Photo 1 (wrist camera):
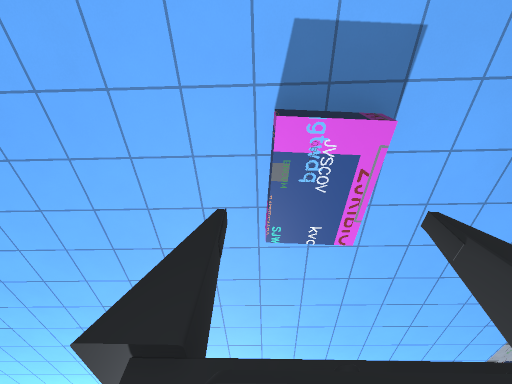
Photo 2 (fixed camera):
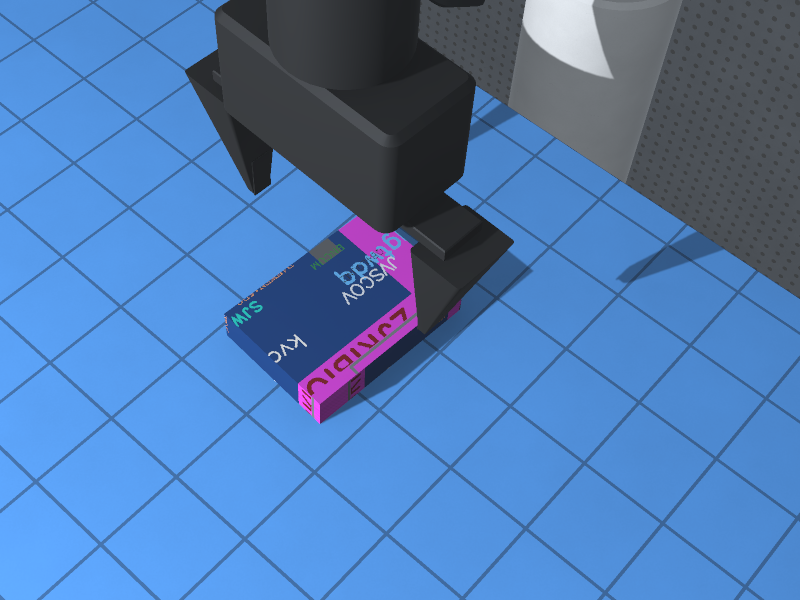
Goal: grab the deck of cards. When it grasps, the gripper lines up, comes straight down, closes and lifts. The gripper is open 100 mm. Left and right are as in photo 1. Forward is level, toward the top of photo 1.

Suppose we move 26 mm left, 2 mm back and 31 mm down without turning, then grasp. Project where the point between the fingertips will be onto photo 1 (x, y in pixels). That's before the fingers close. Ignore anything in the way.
(270, 189)

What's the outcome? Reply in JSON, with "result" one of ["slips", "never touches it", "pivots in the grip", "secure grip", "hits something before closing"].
{"result": "hits something before closing"}

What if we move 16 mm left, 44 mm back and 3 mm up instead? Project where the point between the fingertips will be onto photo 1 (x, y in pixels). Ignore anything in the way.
(287, 278)

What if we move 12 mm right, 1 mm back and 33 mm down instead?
(330, 187)

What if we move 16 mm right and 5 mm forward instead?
(359, 208)

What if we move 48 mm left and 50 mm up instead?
(213, 314)

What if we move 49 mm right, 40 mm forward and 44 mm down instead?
(401, 116)

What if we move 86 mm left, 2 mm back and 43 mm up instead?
(110, 294)

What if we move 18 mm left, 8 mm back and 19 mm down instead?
(284, 207)

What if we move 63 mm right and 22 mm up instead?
(490, 251)
